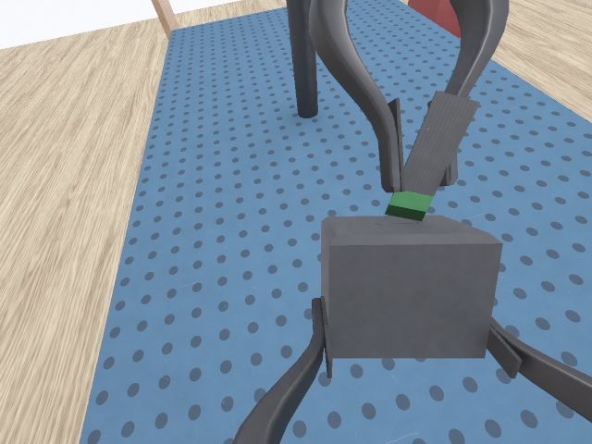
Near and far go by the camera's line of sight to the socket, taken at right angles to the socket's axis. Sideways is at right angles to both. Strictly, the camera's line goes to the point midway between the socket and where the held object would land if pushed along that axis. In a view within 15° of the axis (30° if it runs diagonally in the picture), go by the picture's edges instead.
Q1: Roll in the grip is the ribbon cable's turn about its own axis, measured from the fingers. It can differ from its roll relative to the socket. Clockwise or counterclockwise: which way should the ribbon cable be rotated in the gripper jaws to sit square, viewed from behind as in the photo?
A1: Counterclockwise
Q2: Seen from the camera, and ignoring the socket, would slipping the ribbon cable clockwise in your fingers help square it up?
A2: No
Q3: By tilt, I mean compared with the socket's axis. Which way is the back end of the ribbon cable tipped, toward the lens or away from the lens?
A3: Toward the lens
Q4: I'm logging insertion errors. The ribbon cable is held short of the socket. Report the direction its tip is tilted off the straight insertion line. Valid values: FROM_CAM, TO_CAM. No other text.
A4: FROM_CAM
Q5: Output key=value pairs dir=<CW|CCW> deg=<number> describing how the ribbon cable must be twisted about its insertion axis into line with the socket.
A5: dir=CW deg=5.7
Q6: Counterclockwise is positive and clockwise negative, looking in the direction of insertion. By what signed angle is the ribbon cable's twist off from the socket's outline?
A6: +5.7°
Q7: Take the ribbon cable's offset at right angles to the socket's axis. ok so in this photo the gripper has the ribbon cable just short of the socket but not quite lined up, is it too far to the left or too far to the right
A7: too far to the right
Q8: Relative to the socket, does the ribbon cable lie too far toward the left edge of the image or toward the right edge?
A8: It lies too far toward the right edge.
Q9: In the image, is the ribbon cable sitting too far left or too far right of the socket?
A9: Right
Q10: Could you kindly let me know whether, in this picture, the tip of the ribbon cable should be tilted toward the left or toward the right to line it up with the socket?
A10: The tip should be tilted toward the right.
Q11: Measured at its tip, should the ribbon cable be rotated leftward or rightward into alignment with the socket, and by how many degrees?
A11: Rightward, 18.1°
